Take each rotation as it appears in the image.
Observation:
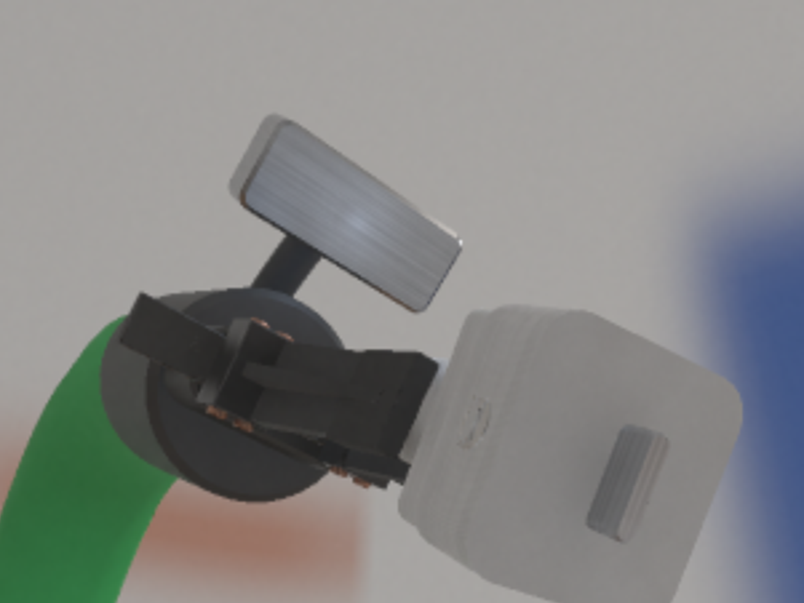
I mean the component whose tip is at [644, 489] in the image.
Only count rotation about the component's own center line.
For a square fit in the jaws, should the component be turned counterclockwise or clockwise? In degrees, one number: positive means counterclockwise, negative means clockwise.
-7
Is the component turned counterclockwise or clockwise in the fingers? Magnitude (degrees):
7 degrees counterclockwise
